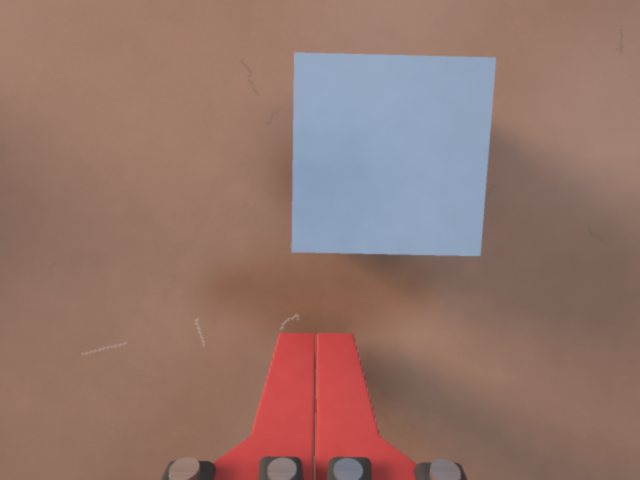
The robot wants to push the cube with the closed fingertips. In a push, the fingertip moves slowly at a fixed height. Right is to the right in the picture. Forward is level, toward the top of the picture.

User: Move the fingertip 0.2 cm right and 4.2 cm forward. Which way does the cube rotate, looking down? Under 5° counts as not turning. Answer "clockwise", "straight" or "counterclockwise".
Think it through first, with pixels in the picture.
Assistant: The push goes from (316, 349) to (324, 193).
In the picture, it goes mostly up.
The center of mass is at (376, 161). Projected to the push's height, it's at (370, 163).
The push's line passes left of the center of mass.
Pushing up, left of the center of mass, turns it clockwise.
Answer: clockwise

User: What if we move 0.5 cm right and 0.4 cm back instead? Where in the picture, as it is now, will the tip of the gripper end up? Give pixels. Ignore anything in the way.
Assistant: (334, 364)

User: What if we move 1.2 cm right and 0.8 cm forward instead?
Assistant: (361, 319)

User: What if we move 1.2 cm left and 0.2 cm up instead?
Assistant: (269, 352)

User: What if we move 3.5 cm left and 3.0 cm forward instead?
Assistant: (180, 238)
